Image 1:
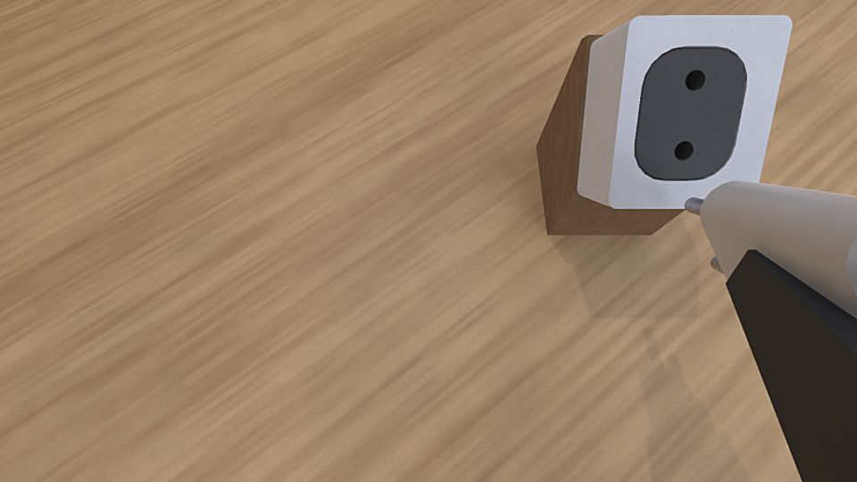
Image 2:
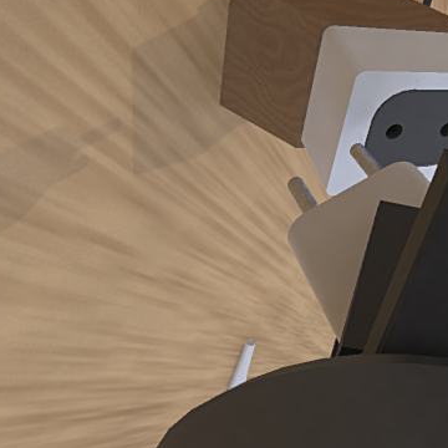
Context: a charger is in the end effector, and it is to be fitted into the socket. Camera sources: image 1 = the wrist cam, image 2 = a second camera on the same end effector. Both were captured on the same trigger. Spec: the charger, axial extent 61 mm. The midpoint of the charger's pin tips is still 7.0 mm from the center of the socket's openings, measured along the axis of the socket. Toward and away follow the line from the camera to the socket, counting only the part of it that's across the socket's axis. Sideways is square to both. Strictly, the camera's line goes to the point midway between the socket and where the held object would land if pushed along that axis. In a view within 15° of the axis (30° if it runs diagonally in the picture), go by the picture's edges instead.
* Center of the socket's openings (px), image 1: [689, 116]
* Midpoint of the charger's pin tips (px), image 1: [704, 233]
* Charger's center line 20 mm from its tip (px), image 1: [750, 251]
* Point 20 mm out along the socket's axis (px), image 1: [744, 112]
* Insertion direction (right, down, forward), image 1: [0.00, -0.26, 0.97]
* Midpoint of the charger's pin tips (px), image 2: [325, 165]
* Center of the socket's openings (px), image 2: [421, 130]
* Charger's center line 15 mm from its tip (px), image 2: [347, 196]
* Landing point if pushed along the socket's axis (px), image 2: [317, 149]
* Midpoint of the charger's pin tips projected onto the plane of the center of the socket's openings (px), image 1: [689, 228]

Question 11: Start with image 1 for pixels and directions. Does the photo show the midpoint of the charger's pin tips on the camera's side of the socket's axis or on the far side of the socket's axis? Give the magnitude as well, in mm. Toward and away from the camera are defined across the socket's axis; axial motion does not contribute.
10 mm to the far side

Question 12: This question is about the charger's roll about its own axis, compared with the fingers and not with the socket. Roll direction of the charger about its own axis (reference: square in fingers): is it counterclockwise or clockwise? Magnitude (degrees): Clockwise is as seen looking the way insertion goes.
29 degrees counterclockwise

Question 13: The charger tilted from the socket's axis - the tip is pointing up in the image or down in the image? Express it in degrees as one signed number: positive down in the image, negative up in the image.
0

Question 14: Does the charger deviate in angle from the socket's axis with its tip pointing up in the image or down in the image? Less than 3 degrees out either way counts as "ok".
ok

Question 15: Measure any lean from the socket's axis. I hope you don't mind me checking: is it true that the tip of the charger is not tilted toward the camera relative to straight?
Yes

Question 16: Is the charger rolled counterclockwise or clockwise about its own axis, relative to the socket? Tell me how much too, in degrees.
29 degrees counterclockwise

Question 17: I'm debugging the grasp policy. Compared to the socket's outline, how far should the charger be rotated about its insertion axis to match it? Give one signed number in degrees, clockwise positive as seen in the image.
29°
